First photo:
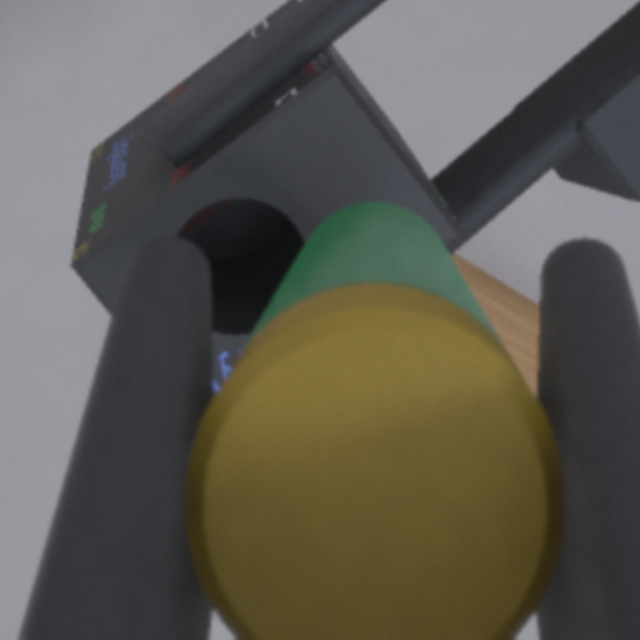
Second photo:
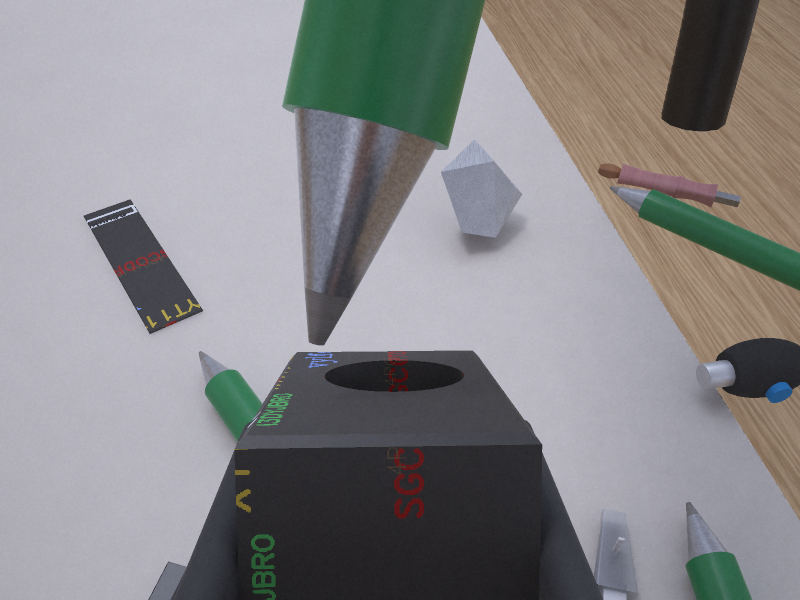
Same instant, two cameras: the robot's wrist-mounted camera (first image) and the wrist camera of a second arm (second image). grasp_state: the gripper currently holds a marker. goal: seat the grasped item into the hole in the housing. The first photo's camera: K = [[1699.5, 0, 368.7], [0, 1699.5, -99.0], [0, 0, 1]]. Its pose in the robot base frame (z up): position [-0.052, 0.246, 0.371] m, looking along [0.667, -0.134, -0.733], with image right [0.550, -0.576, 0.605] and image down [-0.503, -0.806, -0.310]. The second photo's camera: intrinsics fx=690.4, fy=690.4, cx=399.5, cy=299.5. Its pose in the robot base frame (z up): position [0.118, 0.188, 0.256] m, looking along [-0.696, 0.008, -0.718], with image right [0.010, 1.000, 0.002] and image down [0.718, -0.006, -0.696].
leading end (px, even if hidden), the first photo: (374, 264)
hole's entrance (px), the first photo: (238, 266)
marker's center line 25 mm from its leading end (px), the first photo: (374, 282)
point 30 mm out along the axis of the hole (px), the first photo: (250, 344)
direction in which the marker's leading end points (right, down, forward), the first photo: [0.00, 0.13, 0.99]
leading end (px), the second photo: (316, 343)
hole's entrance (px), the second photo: (394, 374)
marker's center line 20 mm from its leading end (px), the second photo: (358, 161)
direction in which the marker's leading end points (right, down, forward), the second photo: [-0.24, 0.96, 0.13]
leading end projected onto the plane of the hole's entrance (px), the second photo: (317, 405)
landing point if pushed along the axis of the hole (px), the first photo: (368, 249)
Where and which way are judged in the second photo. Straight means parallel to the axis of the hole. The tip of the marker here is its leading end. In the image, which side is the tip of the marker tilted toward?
Left
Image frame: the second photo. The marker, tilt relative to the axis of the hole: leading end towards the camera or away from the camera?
away
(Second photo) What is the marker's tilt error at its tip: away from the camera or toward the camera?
The tip is off by 2° away from the camera.
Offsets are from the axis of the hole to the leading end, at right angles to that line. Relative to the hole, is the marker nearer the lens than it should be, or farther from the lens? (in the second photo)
Nearer
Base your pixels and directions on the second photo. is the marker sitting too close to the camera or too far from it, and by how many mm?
too close to the camera, 14.3 mm
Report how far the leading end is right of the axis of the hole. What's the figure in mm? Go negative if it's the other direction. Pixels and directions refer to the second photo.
-9.2
